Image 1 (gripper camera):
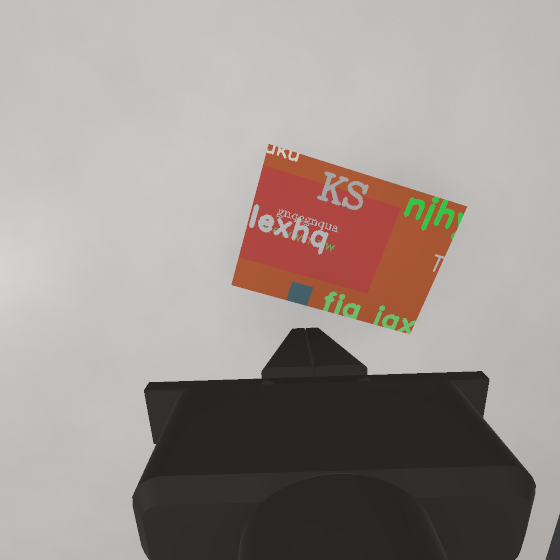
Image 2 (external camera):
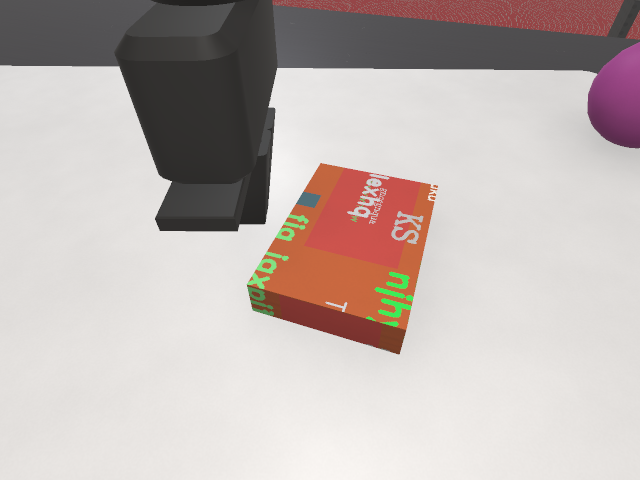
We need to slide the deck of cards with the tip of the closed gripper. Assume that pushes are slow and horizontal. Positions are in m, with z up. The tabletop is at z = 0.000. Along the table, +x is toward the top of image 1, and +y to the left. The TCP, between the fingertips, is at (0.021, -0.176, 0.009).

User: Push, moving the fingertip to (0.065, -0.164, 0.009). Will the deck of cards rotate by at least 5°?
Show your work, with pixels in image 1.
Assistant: The push goes from (305, 343) to (284, 260).
In image 1, it goes mostly up.
The center of mass is at (341, 243).
The push's line passes left of the center of mass.
Pushing up, left of the center of mass, turns it clockwise.
Answer: Yes.
